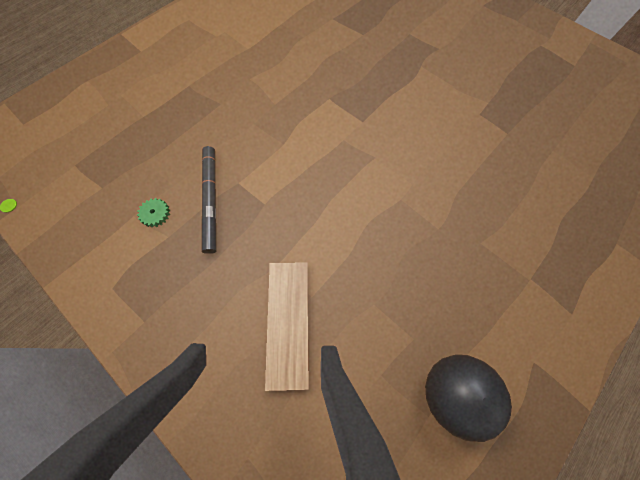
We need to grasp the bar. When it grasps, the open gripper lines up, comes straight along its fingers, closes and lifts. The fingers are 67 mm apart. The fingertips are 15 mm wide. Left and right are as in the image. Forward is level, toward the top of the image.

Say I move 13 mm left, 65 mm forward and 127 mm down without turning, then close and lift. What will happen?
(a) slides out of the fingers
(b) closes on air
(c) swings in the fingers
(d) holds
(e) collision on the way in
b
